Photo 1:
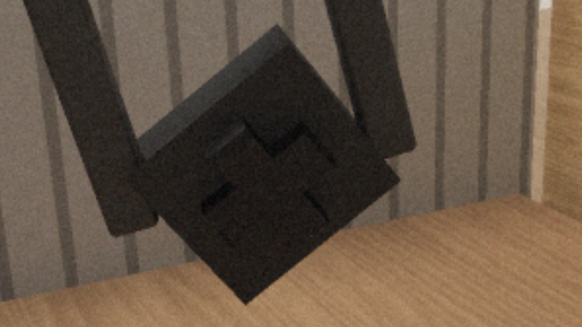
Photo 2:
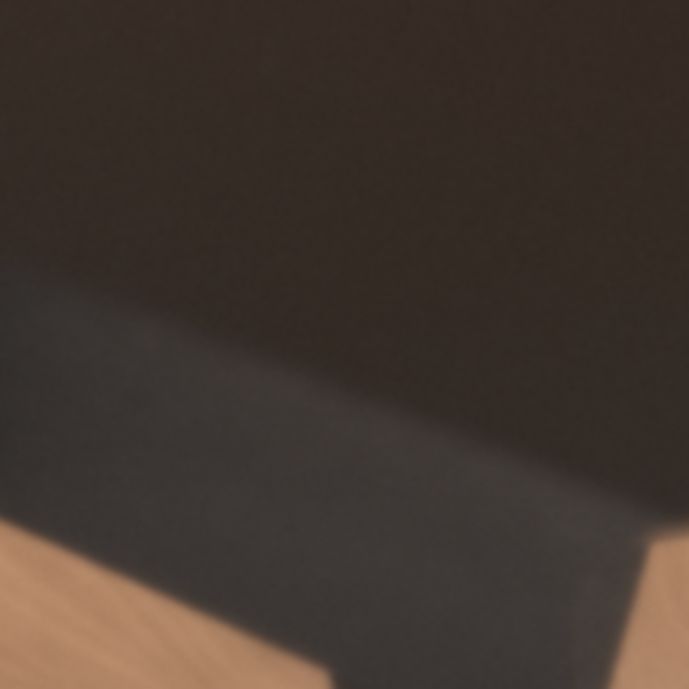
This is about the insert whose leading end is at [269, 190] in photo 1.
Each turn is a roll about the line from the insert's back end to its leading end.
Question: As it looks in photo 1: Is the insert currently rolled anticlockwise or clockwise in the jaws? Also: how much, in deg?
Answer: 24° anticlockwise
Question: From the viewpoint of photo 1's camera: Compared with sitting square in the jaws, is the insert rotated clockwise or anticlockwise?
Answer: anticlockwise
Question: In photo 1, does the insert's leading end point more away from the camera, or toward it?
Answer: toward
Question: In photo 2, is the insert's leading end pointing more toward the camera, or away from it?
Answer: away
